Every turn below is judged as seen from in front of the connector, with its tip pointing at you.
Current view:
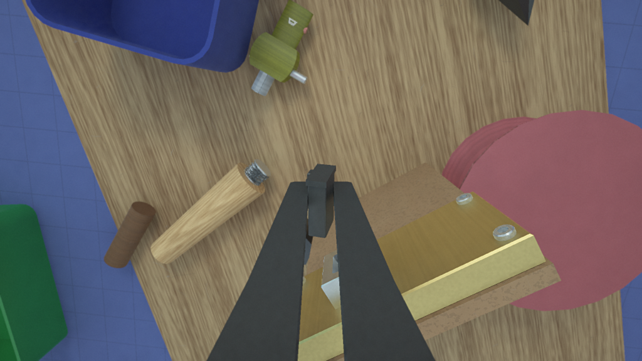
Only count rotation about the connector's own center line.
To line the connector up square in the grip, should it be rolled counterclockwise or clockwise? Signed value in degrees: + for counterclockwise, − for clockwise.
-15
